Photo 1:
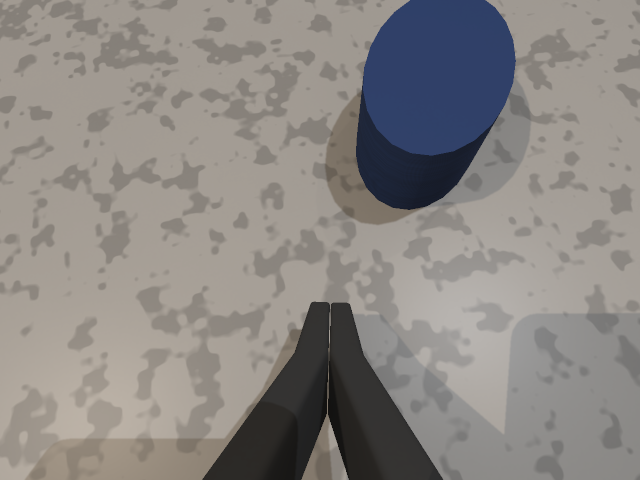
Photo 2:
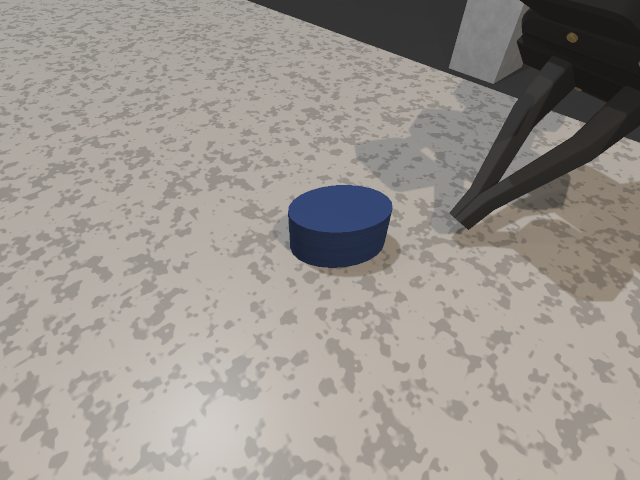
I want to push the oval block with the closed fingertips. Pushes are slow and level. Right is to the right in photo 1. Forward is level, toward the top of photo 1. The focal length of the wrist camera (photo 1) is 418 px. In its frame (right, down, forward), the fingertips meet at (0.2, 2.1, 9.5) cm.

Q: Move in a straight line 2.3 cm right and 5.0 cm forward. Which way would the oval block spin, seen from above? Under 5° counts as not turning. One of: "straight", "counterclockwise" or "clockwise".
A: straight

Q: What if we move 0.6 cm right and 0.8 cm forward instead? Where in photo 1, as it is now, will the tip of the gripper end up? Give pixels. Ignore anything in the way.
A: (354, 299)

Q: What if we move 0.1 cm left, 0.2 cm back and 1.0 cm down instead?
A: (325, 348)

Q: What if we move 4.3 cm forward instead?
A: (328, 170)
